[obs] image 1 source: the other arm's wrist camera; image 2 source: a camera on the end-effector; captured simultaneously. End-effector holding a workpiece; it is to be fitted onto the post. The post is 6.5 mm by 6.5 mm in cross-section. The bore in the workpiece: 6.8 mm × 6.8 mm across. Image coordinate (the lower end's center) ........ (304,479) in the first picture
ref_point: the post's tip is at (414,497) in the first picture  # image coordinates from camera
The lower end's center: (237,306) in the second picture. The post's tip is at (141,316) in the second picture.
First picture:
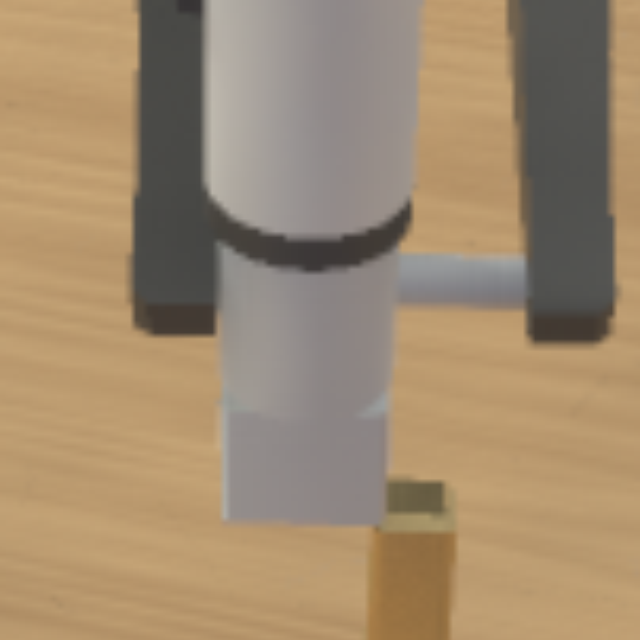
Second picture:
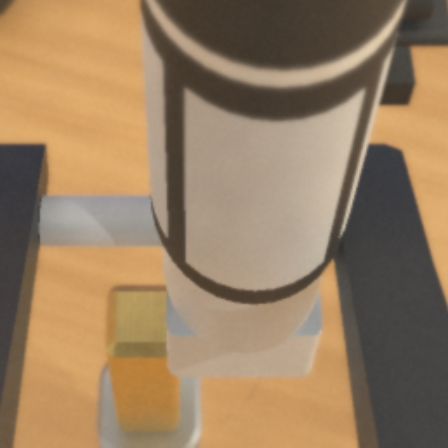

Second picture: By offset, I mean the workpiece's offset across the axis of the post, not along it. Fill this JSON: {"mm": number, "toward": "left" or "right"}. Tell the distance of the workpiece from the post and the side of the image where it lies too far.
{"mm": 8, "toward": "right"}
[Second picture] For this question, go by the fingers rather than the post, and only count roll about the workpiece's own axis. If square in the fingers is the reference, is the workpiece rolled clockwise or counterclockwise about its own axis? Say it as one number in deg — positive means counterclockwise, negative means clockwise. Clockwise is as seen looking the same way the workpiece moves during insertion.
0
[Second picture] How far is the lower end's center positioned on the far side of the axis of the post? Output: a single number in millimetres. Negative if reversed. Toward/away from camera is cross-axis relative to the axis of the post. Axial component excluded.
0
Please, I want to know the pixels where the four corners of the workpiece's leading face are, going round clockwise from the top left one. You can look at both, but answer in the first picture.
(226,432), (383,436), (385,528), (220,525)
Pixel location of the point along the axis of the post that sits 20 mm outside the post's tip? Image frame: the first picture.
(428,267)
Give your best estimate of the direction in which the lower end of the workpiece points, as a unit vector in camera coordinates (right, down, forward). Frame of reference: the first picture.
[-0.04, 0.79, 0.62]
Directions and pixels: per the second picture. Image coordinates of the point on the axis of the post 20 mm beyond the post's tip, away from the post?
(133,219)
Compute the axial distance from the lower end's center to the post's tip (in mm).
2 mm
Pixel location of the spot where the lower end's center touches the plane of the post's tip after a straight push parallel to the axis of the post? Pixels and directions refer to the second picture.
(236,312)
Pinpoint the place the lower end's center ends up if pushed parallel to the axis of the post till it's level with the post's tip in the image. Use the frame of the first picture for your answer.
(303,497)
